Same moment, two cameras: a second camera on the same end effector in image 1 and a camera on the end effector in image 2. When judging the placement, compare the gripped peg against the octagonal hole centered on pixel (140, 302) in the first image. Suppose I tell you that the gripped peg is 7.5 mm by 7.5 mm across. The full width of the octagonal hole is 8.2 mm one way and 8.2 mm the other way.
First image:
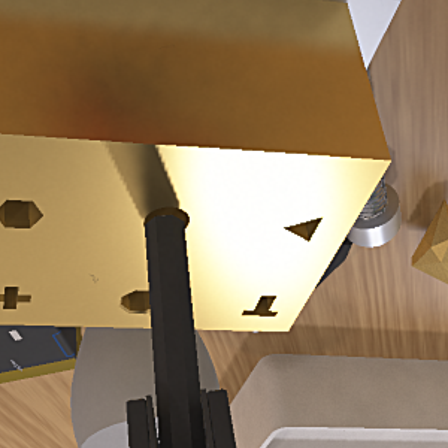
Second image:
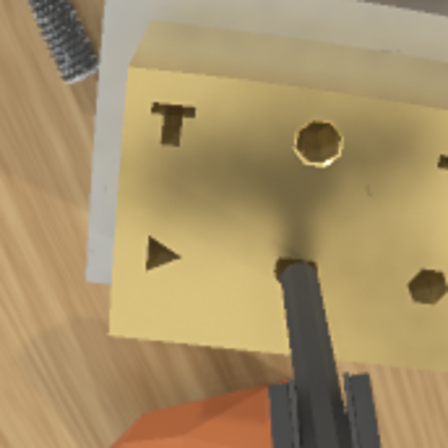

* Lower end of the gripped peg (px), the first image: x=164, y=226
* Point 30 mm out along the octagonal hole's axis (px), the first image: x=153, y=426
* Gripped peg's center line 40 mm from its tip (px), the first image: x=179, y=413
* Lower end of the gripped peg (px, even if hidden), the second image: x=299, y=278
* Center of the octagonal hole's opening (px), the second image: x=318, y=143
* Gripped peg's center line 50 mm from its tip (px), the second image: x=326, y=440
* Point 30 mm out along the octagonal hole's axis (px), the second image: x=331, y=206
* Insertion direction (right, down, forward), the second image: [-0.04, -0.56, 0.83]
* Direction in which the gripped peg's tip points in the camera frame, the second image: [-0.08, -0.59, 0.80]
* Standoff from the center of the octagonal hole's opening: 1.8 mm
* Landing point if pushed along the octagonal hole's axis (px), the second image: x=298, y=274
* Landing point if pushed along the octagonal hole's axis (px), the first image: x=163, y=219
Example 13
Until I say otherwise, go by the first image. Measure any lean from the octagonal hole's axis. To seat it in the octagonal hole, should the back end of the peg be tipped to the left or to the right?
right
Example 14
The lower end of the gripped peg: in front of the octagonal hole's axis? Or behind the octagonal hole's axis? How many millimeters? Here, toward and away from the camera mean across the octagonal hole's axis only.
In front, 27.6 mm
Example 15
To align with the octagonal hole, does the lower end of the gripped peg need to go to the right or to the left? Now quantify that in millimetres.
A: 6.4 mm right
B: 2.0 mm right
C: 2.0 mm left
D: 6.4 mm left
D
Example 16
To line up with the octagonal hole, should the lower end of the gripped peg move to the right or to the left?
Left
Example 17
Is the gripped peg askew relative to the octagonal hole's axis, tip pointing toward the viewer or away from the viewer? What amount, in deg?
Away, 2°
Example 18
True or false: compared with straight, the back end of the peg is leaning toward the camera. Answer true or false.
true
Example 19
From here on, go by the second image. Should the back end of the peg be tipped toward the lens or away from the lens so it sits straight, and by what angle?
Toward the lens, 2°
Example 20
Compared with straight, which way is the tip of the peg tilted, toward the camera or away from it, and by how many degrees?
Toward the camera, 2°
